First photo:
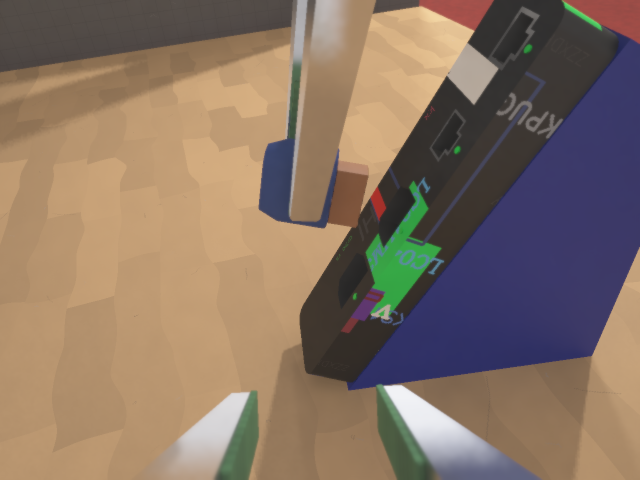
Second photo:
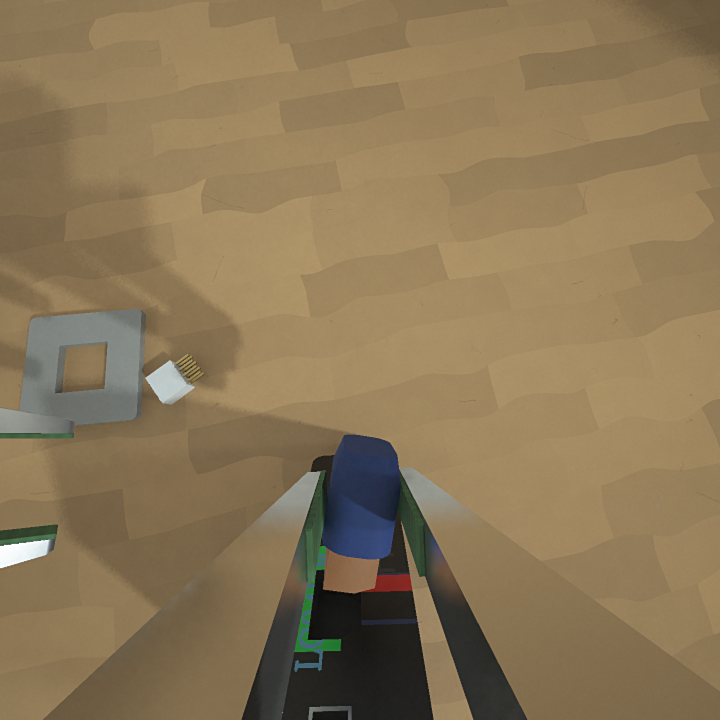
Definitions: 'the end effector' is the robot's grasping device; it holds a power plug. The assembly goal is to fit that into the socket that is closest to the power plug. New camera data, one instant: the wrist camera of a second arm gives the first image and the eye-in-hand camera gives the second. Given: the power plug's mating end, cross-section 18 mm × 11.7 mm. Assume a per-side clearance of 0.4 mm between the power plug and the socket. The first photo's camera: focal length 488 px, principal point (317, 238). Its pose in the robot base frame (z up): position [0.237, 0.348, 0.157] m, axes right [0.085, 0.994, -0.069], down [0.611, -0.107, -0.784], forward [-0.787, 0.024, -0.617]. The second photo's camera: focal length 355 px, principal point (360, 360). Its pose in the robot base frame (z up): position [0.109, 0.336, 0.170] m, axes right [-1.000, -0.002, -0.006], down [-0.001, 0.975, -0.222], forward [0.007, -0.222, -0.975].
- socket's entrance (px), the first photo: (394, 213)
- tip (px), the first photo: (362, 193)
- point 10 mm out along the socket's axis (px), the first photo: (366, 203)
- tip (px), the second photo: (348, 569)
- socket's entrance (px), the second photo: (336, 600)
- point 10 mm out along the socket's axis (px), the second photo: (334, 570)
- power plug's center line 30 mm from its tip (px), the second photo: (368, 447)
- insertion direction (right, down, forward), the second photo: [0.03, 0.95, 0.30]
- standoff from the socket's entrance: 1.14 cm
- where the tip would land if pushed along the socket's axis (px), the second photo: (350, 604)
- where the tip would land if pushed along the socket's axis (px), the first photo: (393, 204)

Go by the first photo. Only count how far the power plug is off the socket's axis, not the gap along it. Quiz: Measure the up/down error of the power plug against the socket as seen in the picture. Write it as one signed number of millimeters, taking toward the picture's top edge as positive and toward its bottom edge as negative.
+2.5 mm

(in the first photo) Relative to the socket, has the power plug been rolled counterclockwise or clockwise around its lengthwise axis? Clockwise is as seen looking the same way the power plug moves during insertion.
counterclockwise

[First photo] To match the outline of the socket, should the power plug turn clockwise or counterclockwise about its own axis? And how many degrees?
clockwise, 1.5°

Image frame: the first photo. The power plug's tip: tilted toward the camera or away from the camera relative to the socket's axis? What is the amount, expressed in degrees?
toward, 17.9°

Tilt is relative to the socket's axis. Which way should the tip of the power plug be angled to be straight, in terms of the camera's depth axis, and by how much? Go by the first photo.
Away from the camera, 17.9°

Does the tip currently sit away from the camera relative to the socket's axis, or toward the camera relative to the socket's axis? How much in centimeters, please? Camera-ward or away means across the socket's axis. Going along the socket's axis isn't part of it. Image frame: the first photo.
away, 0.26 cm

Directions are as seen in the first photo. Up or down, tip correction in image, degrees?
Down 10.5°

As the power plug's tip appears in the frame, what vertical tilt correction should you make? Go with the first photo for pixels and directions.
Tip tilted down
